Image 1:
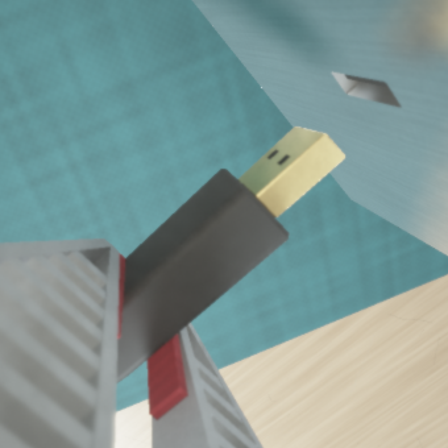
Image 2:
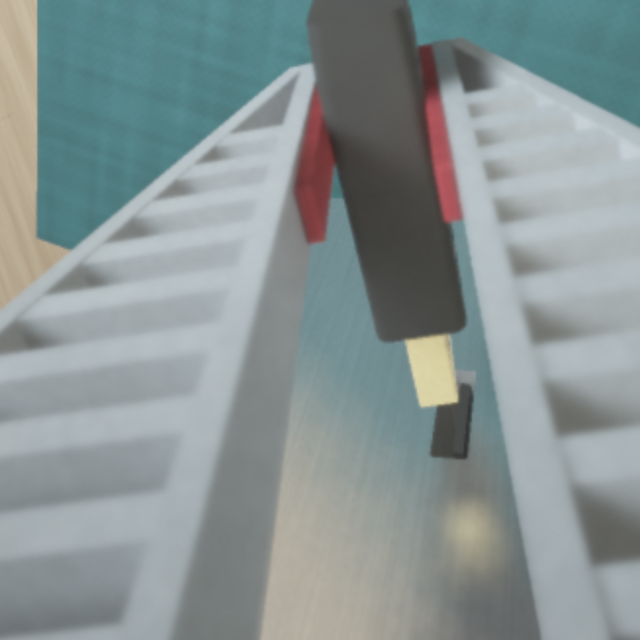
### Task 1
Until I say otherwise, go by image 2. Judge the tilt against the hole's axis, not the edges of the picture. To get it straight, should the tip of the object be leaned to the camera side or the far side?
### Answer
Lean it 2.3° to the far side.
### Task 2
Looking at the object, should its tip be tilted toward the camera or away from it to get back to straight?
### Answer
away
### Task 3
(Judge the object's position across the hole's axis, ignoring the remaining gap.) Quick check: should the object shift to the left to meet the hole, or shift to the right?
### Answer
It should shift to the right.
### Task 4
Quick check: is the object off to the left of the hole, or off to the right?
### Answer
It's off to the left.
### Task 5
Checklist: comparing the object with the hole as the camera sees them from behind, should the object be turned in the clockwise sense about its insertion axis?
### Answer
Yes
